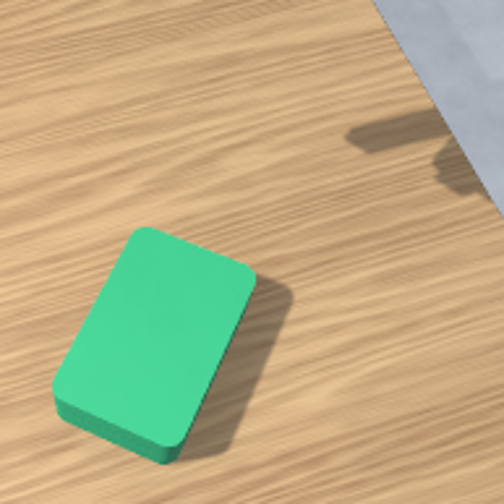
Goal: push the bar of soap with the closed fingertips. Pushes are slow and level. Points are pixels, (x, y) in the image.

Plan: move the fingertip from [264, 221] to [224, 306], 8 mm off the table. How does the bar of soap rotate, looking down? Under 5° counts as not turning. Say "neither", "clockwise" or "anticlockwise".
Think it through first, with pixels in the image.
In the image, it goes mostly down.
The center of mass is at [154, 343]. Projected to the push's height, it's at [154, 348].
The push's line passes right of the center of mass.
Pushing down, right of the center of mass, turns it clockwise.
Answer: clockwise
